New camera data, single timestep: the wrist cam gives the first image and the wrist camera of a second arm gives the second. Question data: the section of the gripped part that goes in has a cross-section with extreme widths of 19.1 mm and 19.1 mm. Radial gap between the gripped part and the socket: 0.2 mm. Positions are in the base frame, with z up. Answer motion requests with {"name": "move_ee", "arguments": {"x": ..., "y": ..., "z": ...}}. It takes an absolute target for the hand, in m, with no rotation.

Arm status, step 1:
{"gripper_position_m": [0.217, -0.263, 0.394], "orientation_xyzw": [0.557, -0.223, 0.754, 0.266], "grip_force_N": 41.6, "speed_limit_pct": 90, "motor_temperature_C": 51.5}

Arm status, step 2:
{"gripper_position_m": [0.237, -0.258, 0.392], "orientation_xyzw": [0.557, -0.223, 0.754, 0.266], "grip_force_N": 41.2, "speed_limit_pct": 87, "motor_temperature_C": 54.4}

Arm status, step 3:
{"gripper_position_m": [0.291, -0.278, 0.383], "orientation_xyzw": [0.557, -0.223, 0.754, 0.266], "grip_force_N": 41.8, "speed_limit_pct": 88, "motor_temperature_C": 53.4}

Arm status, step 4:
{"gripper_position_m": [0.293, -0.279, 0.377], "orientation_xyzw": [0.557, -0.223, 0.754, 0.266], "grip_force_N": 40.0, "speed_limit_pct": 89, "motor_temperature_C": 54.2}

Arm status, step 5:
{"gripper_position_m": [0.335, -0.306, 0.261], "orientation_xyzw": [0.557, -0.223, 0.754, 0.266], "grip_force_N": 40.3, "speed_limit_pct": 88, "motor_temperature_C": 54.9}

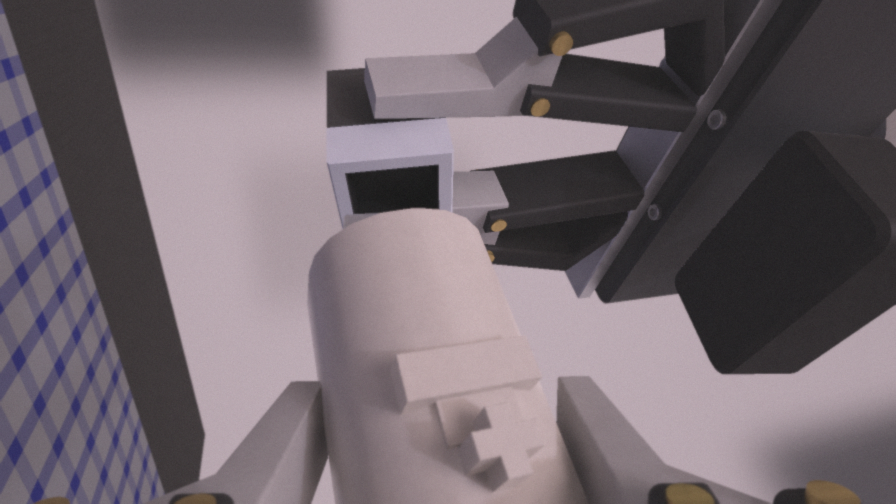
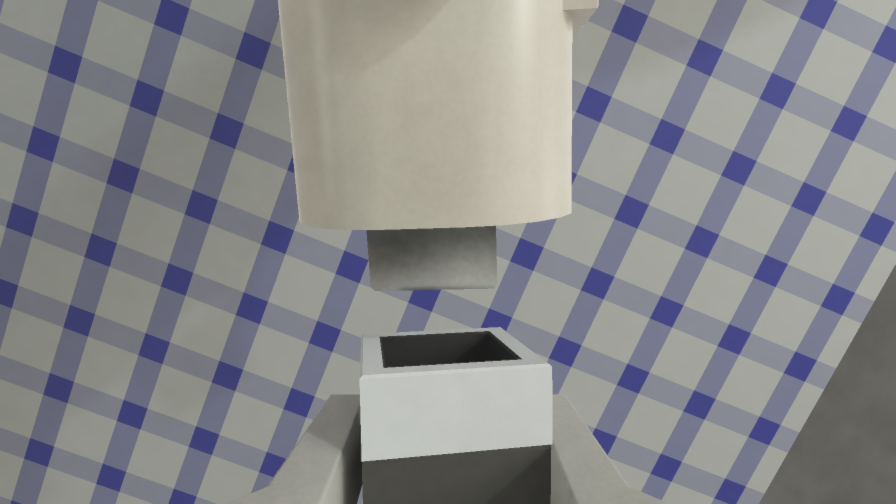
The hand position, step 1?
[0.217, -0.263, 0.394]

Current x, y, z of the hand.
[0.335, -0.306, 0.261]

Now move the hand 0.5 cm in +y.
{"name": "move_ee", "arguments": {"x": 0.335, "y": -0.301, "z": 0.261}}
